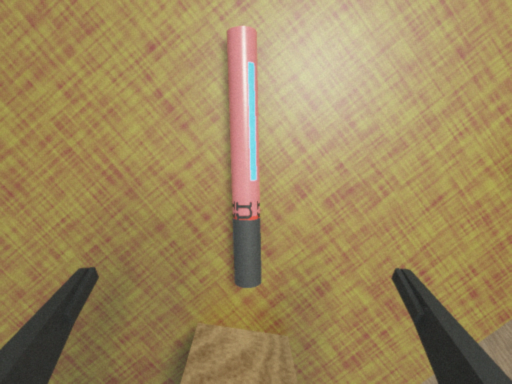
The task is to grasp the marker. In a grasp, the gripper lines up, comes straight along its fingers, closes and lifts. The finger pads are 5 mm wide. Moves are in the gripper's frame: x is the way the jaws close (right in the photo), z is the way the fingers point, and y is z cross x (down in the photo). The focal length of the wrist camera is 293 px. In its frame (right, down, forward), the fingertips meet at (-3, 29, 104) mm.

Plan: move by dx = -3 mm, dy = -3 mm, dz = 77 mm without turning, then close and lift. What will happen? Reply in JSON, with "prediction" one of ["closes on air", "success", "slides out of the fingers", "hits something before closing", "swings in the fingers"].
{"prediction": "success"}

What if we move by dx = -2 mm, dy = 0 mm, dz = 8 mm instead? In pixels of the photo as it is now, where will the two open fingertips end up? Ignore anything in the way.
(102, 254) and (378, 255)

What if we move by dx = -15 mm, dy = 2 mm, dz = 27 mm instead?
(90, 225) and (332, 227)

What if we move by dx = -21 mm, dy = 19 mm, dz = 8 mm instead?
(66, 286) and (321, 287)

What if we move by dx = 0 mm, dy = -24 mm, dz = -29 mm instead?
(14, 298) and (470, 299)
